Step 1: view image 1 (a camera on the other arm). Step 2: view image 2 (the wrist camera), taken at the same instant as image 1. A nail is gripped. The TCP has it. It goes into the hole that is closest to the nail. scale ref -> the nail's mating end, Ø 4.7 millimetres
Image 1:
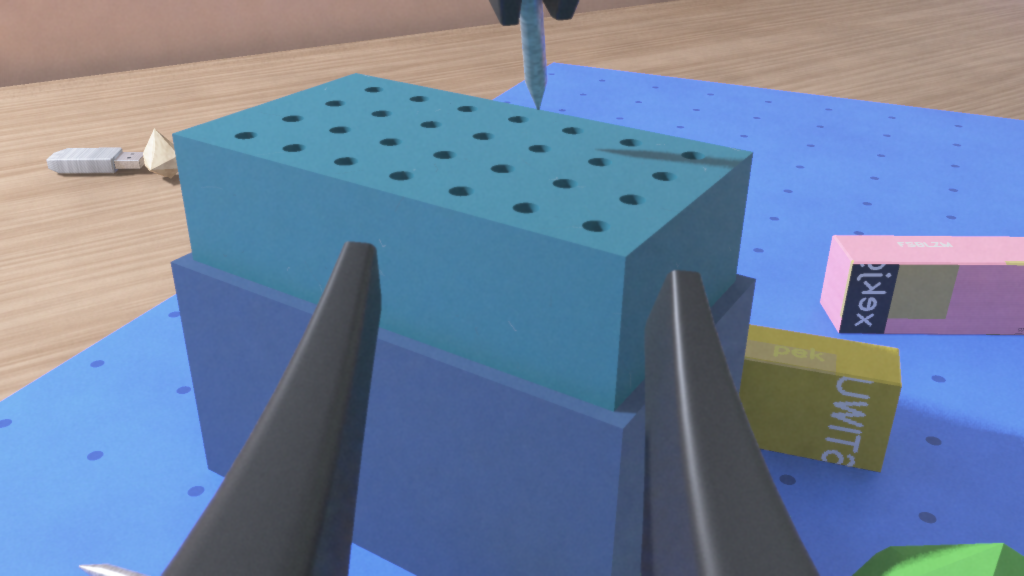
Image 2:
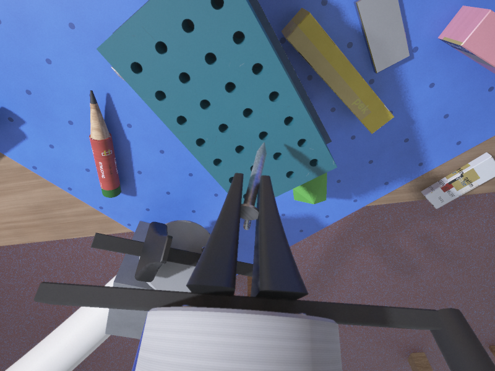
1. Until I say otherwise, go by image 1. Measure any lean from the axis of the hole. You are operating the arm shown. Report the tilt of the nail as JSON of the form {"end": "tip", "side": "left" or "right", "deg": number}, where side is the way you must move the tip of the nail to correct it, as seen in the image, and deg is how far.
{"end": "tip", "side": "left", "deg": 5}
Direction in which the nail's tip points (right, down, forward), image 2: [0.20, -0.77, 0.60]
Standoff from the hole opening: 9 mm
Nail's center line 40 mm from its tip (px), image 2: [247, 211]
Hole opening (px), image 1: [539, 148]
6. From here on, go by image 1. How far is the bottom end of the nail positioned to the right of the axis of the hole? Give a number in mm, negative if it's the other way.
-1
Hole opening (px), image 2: [263, 135]
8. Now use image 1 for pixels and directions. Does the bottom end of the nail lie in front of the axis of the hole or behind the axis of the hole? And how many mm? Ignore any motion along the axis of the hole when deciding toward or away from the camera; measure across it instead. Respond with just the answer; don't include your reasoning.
Behind, 1 mm
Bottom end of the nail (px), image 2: [264, 142]
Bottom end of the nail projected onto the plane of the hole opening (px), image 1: [537, 147]
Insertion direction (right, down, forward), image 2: [-0.01, -0.61, 0.79]
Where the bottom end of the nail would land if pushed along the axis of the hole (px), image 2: [263, 134]
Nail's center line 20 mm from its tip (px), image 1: [532, 25]
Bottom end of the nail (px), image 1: [538, 109]
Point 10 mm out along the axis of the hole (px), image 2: [264, 145]
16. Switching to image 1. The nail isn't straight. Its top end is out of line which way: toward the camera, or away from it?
toward
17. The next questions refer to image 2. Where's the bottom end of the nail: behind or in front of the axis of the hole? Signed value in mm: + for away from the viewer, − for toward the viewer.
-1
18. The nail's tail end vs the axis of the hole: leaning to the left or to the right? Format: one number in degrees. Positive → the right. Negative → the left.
-14
